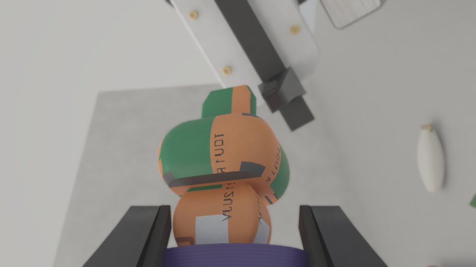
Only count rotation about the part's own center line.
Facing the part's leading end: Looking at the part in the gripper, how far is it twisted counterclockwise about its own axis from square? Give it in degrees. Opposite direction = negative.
-20
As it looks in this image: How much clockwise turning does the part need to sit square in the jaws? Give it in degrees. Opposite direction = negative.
20
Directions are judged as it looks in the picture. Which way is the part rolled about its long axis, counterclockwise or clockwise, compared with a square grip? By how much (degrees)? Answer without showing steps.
Counterclockwise, 20°
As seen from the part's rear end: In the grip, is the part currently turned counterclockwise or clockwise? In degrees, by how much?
Counterclockwise, 20°
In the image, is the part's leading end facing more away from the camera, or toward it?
Away
